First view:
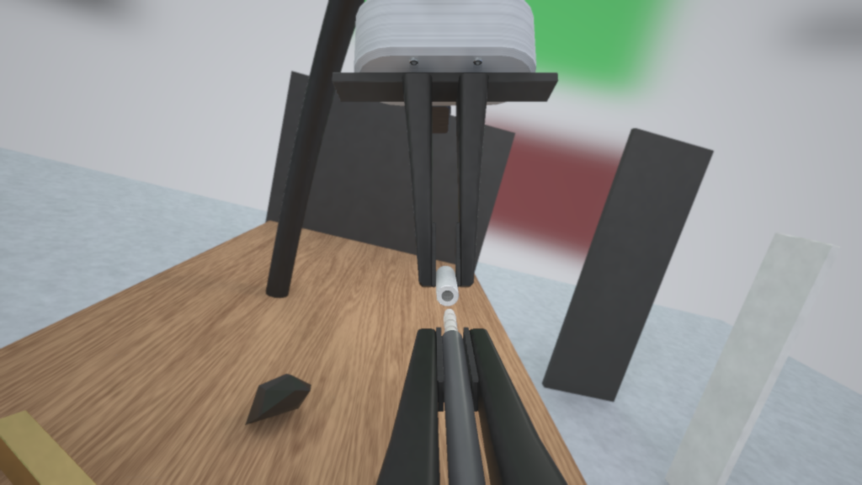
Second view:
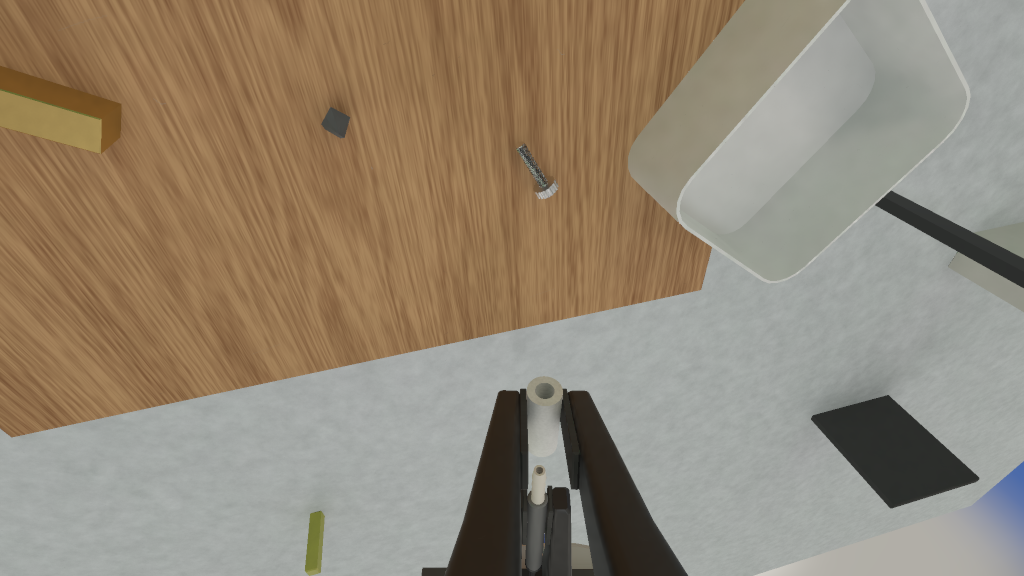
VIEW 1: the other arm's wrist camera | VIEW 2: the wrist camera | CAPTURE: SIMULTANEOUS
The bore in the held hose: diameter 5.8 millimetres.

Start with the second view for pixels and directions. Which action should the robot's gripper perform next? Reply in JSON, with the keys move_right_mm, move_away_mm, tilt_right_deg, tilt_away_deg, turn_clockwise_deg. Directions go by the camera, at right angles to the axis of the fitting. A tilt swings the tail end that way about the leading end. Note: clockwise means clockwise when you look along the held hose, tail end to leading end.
{"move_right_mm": 0.0, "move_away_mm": 0.0, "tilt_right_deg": 0, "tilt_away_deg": 0, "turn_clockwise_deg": 0}
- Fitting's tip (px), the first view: [449, 313]
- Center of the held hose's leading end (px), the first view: [447, 296]
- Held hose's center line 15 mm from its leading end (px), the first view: [446, 284]
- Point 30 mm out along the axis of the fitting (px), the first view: [446, 287]
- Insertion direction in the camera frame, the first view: [0.00, 0.26, -0.97]
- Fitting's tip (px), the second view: [539, 470]
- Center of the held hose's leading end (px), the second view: [541, 442]
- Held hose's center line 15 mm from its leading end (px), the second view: [543, 417]
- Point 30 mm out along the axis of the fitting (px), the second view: [542, 424]
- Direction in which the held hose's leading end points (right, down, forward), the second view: [0.01, 0.75, 0.66]
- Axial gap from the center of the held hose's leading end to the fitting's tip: 19.0 mm
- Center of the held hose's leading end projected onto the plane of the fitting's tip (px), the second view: [539, 470]
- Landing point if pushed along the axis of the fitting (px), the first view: [449, 313]
